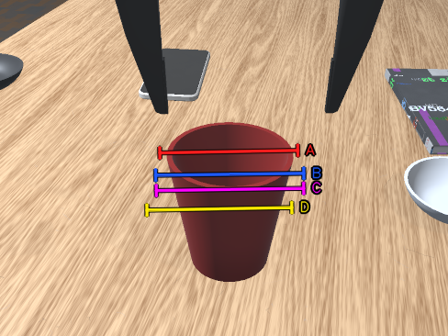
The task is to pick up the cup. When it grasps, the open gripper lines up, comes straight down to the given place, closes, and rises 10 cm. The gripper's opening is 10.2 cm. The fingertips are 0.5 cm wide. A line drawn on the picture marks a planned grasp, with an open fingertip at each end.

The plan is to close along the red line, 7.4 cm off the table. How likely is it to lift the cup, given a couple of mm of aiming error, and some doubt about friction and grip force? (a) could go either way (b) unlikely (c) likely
b
